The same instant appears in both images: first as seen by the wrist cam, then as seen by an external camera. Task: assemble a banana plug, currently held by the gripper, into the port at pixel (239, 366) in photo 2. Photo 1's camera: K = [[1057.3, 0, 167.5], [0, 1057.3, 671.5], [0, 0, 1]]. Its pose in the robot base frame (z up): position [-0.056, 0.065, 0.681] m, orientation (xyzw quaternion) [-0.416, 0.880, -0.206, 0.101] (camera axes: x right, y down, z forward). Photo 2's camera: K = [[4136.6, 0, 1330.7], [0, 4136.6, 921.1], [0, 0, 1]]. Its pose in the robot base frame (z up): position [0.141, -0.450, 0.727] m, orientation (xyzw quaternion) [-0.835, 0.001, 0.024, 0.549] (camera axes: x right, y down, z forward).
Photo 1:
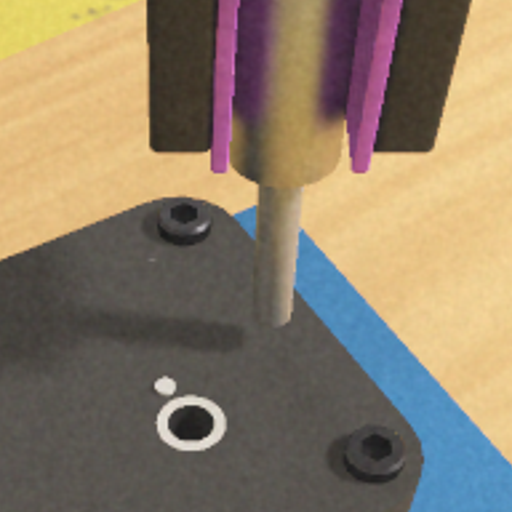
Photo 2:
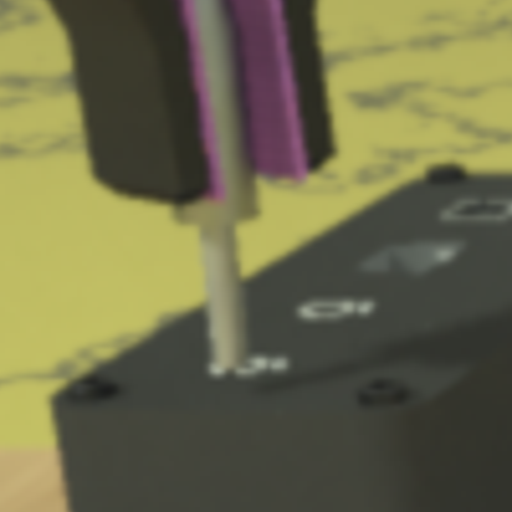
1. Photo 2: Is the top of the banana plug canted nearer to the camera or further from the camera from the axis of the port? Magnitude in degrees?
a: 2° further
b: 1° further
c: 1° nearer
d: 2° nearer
d
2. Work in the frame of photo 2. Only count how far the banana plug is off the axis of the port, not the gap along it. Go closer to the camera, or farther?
Farther.
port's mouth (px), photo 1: (191, 423)
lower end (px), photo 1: (270, 318)
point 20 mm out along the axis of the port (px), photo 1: (194, 260)
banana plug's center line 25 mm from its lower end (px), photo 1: (290, 69)
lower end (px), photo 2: (232, 369)
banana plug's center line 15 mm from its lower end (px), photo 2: (219, 241)
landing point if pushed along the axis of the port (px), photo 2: (236, 395)
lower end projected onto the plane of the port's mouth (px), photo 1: (267, 341)
